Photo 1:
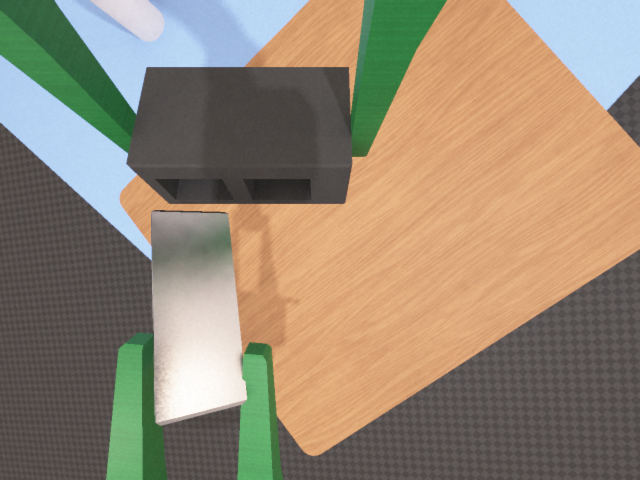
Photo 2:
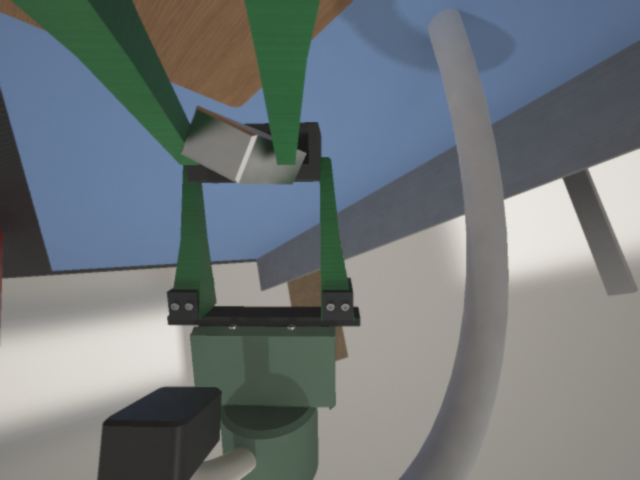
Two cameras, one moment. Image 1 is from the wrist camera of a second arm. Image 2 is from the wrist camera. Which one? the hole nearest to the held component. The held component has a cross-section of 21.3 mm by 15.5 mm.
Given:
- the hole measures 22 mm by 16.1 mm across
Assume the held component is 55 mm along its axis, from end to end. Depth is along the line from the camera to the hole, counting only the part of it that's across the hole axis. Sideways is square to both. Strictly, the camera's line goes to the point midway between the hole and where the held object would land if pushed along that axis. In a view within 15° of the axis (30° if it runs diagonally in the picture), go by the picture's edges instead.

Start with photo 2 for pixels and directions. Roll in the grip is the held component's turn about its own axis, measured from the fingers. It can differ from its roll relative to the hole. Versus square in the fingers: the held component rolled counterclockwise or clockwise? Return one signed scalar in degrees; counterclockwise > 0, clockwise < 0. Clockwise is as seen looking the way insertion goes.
-25.9
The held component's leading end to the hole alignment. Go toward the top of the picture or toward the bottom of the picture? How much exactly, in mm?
7 mm up
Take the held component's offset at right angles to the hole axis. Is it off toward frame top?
No
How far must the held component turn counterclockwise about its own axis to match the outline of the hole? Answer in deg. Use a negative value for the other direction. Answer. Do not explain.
26.7
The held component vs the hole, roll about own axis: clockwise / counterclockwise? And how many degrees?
26.7° clockwise
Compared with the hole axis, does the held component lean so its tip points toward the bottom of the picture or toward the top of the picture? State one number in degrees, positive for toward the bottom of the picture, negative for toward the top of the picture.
-0.3
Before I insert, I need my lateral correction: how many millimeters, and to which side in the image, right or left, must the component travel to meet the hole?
1 mm, right
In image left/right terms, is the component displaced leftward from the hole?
Yes
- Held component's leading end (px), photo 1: (188, 220)
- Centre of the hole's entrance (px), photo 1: (197, 190)
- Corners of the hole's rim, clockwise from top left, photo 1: (154, 179), (222, 179), (234, 200), (176, 200)
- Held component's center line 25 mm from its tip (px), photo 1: (193, 298)
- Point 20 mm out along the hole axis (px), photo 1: (190, 245)
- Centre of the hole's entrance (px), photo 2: (286, 147)
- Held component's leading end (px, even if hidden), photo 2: (280, 159)
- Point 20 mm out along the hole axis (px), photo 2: (280, 142)
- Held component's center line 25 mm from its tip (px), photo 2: (258, 154)
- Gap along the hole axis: 14 mm
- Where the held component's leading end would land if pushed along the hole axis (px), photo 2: (284, 161)
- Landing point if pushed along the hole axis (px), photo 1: (194, 181)
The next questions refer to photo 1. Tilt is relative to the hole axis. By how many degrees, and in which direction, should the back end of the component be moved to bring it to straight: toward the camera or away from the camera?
4.2°, away from the camera
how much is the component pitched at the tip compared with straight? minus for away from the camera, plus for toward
-4.2°
